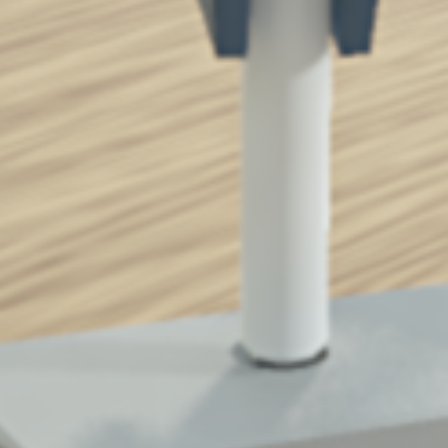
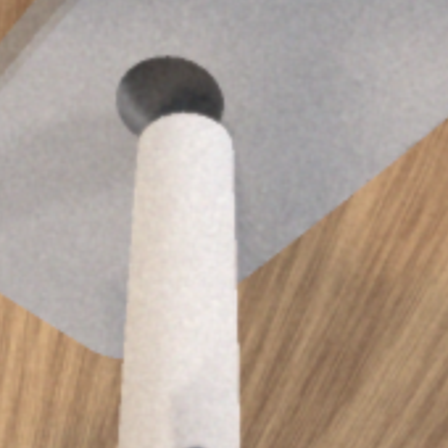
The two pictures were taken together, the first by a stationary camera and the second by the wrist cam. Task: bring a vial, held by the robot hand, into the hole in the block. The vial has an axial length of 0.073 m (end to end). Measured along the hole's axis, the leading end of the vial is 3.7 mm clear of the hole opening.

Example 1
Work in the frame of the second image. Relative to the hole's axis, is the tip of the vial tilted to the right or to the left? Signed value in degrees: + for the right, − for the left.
-5
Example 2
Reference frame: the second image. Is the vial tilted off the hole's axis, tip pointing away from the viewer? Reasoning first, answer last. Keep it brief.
Tip at (185, 143)
30 mm back along its center line: (181, 311)
If it were straight, that would be at (164, 282)
The difference has a component of 28.4 px away from the viewer
At about 5.59 px/mm, that's 28.4 / 5.59 = 5.1 mm
Its tail end leans asin(5.1 / 30) = 10° that way, so its tip points toward the viewer
=> no
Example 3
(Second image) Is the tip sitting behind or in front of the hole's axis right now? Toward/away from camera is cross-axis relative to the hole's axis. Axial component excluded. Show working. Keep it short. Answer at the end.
The second image: tip at (185, 143), hole at (169, 103)
The first image: tip at (283, 342), hole at (279, 352)
Let g be the gap along the axis, d the offset away from the second image's camera, and s the offset to the right in the second image
s ≈ 3.3 mm
In the second image it looks 5.4 mm out along the axis: 0.54 g + 0.84 d - 0.02 s = 5.4
In the first image it looks 1.6 mm out along the axis: 0.94 g - 0.3 d - 0.19 s = 1.6
Solving: g = 3.7 mm, d = 4.1 mm
=> behind
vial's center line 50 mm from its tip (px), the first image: (285, 71)
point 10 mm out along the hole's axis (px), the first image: (280, 295)
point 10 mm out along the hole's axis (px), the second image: (162, 141)
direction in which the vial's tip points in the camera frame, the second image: [0.02, -0.70, 0.71]
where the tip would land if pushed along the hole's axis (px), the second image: (187, 129)
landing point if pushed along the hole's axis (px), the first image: (282, 363)
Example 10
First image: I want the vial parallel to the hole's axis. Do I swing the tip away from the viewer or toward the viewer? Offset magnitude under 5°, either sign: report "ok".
toward
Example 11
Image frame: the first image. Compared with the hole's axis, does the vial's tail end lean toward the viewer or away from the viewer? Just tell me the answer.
toward
